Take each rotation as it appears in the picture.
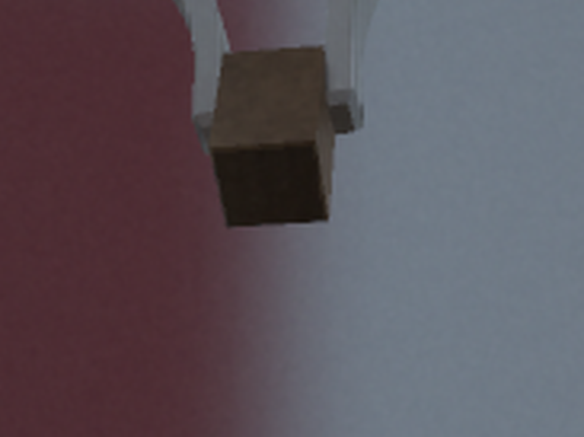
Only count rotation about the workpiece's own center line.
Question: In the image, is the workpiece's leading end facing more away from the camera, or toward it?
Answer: toward
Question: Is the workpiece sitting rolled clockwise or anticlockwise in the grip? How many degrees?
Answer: 4° clockwise
